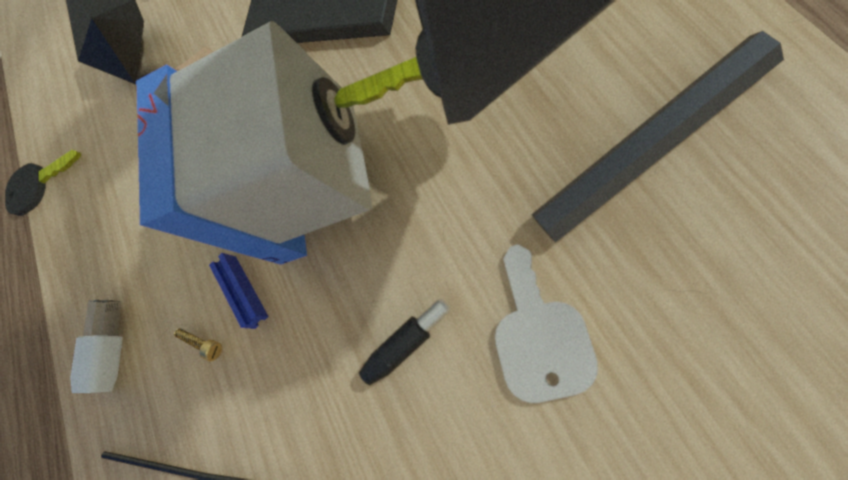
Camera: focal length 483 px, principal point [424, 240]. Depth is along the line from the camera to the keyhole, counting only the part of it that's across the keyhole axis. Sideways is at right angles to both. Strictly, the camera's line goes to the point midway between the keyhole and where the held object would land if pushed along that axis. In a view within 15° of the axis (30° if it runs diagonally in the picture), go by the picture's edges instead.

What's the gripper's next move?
Swing the held key's back end 2° to the near side, pivoting on its tip. Twist it 3° clockwise, as seen from its back end. Shift the held key 1.9 mm toward the bottom of the picture and 2.5 mm to the far side. Then slide it straight in.
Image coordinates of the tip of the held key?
[336, 103]
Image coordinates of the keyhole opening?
[338, 109]
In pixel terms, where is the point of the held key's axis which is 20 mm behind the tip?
[395, 79]
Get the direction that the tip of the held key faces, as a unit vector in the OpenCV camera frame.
[-0.92, 0.29, 0.25]
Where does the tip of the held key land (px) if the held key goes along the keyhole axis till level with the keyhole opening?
[332, 104]
